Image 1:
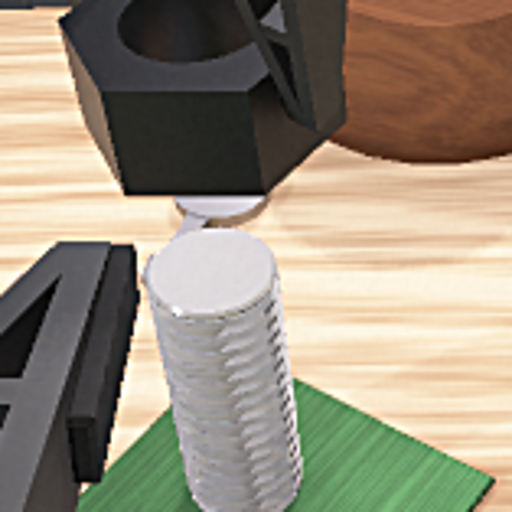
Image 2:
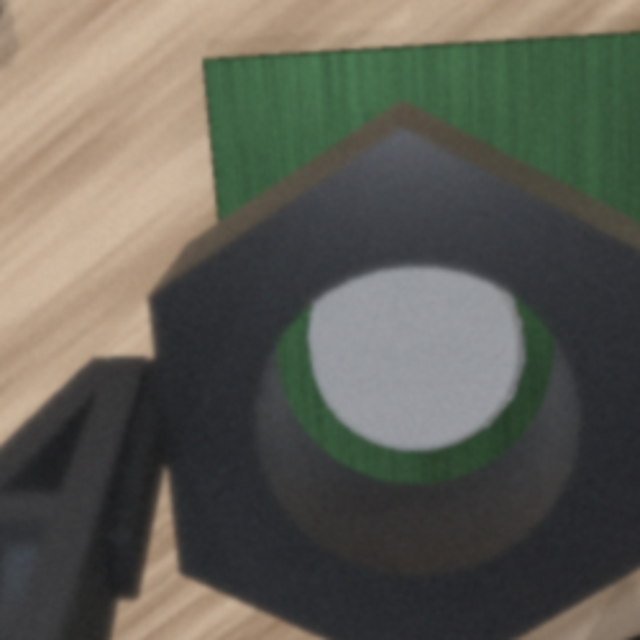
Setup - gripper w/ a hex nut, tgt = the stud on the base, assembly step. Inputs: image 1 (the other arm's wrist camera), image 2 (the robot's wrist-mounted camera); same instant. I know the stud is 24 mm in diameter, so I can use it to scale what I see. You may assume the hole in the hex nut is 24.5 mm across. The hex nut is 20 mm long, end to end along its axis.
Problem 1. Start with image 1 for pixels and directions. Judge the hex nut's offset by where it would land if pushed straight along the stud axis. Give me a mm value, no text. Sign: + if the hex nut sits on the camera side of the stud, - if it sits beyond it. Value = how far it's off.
-6

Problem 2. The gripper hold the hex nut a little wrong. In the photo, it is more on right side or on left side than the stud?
Right side

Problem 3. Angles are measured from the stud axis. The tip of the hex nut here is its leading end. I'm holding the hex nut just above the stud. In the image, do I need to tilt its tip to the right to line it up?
No

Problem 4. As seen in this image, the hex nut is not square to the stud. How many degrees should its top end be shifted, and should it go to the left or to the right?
2 degrees, to the right

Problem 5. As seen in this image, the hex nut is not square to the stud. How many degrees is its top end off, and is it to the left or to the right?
2 degrees, to the left
